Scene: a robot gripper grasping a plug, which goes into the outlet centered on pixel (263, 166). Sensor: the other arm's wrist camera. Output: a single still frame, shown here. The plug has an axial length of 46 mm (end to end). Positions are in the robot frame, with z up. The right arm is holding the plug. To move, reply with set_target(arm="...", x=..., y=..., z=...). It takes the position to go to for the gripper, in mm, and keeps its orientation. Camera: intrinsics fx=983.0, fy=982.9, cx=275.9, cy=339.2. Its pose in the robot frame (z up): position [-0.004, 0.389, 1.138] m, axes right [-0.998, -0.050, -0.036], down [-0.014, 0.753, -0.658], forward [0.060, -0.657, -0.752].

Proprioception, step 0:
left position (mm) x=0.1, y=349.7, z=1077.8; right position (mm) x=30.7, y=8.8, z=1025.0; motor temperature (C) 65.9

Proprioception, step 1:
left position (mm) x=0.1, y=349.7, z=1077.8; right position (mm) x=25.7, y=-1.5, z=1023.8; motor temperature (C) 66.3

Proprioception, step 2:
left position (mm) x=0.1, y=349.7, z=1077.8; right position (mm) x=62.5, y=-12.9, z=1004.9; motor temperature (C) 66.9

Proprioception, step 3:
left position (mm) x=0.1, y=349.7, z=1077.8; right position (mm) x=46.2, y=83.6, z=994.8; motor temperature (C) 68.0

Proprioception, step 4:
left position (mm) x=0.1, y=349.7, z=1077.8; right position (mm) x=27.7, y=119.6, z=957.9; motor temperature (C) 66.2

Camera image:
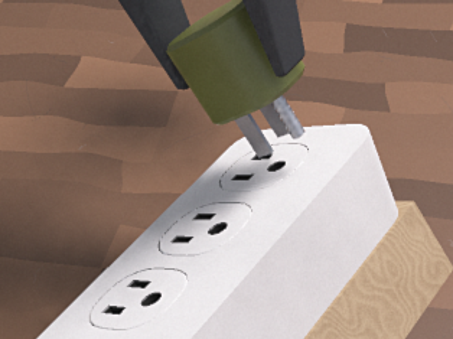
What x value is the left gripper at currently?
0.1 mm

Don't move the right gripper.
set_target(arm="right", x=27.7, y=119.6, z=957.9)

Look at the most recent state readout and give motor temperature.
66.2 C

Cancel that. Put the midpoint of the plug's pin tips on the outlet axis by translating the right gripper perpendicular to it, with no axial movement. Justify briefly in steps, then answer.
Now at x=27.7, y=119.6, z=957.9
Move by x=12.1, y=-6.8, z=-5.9
x: 27.7 + 12.1 = 39.8
y: 119.6 - 6.8 = 112.8
z: 957.9 - 5.9 = 952.0
Answer: set_target(arm="right", x=39.8, y=112.8, z=952.0)
